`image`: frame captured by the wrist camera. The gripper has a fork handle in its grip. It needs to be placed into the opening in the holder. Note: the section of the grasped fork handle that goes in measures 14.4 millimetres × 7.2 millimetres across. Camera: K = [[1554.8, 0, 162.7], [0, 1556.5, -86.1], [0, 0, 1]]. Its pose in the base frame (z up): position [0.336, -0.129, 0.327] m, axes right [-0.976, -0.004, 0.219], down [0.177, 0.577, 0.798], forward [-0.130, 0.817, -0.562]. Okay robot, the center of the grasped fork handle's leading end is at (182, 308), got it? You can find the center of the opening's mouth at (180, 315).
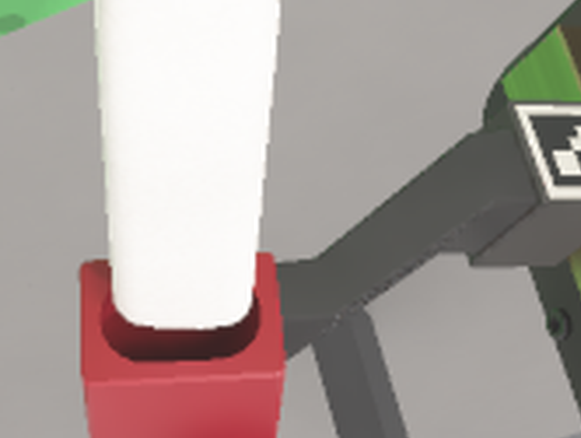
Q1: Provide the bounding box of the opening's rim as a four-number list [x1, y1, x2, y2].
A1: [100, 270, 261, 362]

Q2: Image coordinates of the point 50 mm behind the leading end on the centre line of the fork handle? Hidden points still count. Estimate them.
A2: (186, 47)

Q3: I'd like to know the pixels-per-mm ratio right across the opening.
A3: 9.2

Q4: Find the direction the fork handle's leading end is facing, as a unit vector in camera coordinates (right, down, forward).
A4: [0.00, 0.62, 0.78]

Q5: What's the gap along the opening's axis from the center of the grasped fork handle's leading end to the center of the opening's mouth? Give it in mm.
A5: 4.4 mm

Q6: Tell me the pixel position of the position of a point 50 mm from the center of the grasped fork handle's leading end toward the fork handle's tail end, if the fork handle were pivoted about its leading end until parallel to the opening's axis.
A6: (182, 46)

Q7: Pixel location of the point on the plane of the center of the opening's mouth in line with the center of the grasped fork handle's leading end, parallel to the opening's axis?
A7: (182, 325)

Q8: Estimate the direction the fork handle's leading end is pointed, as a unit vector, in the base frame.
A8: [0.00, 1.00, 0.05]

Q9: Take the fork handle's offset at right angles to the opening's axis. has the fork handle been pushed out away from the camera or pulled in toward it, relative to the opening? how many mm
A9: pulled in toward the camera, 1.2 mm

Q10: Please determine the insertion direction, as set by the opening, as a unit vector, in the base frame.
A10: [0.00, 1.00, 0.06]

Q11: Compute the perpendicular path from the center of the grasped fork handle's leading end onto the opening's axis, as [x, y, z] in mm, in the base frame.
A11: [-0.1, 0.1, -1.2]

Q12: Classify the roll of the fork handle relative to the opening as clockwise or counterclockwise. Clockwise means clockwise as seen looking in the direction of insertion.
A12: Clockwise

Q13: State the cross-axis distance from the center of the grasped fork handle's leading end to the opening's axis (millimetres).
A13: 1.2 mm
